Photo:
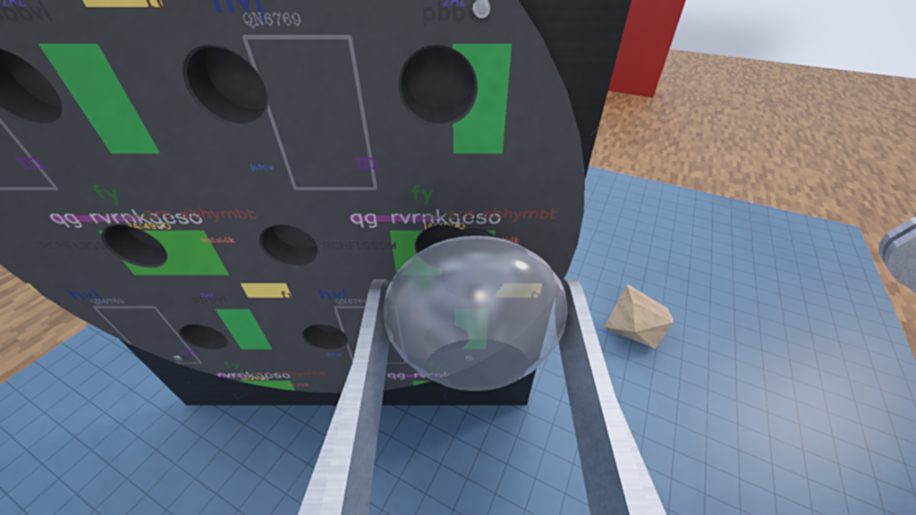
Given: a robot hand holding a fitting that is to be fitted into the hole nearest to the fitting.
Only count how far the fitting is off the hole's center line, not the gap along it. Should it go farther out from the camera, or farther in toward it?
Farther out from the camera, 8.5 mm.
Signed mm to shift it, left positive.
10.8 mm
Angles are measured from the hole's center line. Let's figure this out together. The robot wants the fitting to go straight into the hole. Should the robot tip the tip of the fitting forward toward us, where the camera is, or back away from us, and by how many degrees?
Back away from us, 2 degrees.
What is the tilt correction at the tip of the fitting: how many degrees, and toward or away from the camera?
2° away from the camera
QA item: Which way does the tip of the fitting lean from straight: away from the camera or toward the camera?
The tip leans 2° toward the camera.
